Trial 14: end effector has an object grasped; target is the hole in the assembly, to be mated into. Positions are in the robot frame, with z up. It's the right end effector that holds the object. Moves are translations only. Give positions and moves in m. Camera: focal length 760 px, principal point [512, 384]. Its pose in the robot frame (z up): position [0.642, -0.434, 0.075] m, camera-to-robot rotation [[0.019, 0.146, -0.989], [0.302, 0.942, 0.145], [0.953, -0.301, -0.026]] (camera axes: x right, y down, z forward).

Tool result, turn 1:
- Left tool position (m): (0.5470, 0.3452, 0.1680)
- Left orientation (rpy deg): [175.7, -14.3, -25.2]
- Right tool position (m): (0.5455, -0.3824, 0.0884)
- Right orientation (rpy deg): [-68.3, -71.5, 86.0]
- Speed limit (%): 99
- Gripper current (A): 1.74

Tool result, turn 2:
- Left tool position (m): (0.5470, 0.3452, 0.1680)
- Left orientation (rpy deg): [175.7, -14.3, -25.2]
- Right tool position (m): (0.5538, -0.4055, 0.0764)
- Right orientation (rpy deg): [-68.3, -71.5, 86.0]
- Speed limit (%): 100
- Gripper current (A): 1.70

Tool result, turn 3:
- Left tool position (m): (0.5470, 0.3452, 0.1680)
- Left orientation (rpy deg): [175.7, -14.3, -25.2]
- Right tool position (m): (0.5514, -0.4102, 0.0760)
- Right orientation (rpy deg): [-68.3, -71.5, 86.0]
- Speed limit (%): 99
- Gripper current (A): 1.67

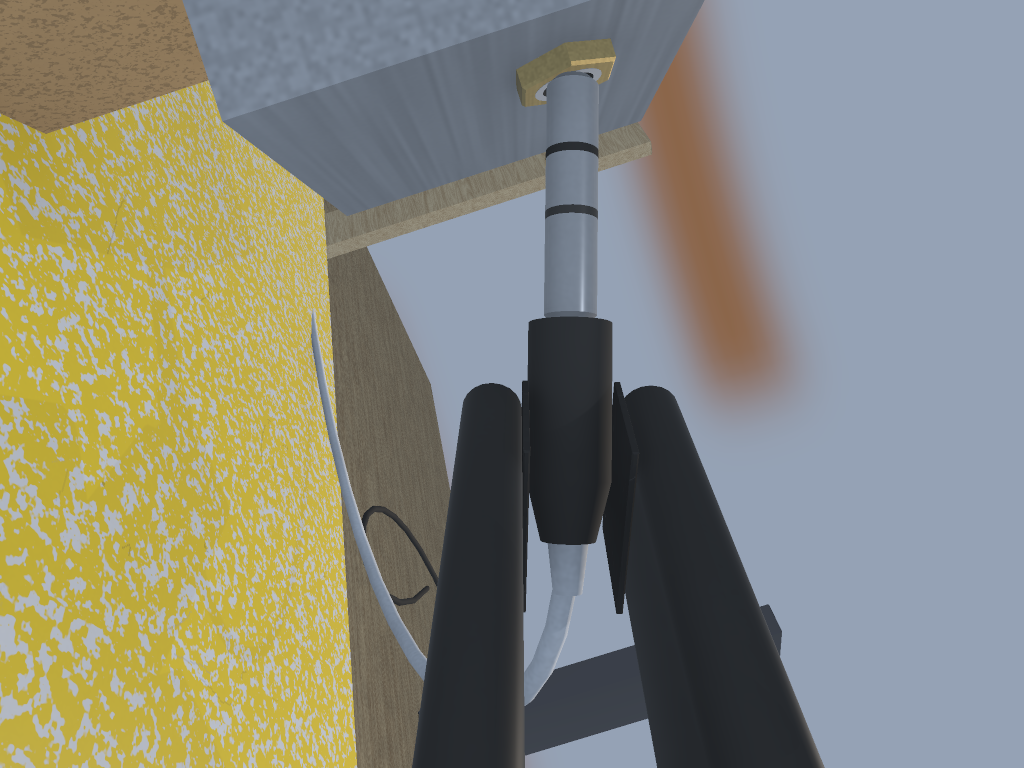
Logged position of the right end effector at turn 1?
(0.5455, -0.3824, 0.0884)

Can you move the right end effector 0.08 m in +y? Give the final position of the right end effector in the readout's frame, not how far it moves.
(0.5514, -0.3302, 0.0760)

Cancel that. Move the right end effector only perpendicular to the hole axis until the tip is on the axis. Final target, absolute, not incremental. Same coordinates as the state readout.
(0.5437, -0.4094, 0.0765)

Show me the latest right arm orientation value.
[-68.3, -71.5, 86.0]
